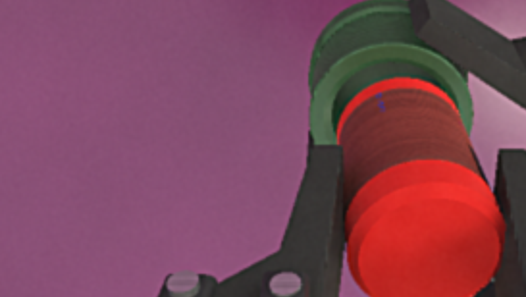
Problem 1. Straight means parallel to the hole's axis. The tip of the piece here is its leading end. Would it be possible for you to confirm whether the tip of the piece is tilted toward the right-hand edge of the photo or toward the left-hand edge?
It is tilted toward the left-hand edge.
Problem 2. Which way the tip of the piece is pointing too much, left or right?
It points too much to the left.
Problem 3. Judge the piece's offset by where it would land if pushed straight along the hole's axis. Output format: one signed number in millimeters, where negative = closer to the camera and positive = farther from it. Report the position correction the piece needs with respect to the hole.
3.5
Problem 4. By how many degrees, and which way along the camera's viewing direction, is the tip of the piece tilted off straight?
2° away from the camera
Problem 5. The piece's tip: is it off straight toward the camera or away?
Away, by 2°.
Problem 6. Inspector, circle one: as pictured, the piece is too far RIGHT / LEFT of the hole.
Right
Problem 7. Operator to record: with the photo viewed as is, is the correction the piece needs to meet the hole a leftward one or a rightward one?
Leftward
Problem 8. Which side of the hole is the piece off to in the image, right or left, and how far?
Right, 1.5 mm
